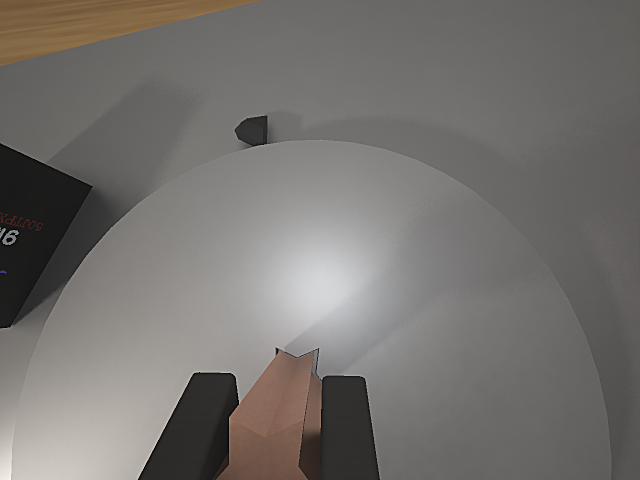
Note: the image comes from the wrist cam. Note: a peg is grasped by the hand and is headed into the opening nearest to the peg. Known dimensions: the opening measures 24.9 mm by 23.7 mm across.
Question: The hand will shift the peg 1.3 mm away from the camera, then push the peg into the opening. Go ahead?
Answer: Yes. It's already straight, so go ahead.
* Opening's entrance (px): (296, 379)
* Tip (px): (296, 376)
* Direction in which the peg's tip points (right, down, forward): [-0.01, 0.20, 0.98]
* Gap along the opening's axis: 1.1 mm
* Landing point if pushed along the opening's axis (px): (296, 375)
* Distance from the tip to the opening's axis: 1.4 mm
